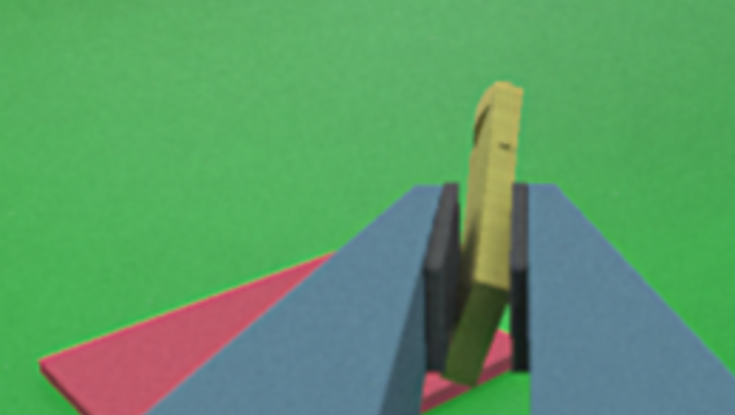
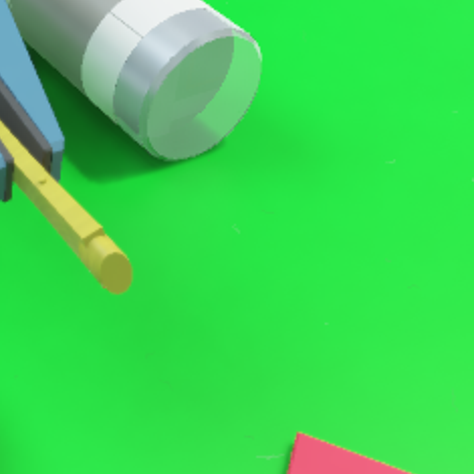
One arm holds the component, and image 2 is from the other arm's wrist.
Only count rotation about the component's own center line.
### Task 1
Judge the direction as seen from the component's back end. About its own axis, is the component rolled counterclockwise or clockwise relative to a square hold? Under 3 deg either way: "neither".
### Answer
clockwise

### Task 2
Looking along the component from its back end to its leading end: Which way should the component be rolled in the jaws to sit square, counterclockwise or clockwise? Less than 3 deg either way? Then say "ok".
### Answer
counterclockwise
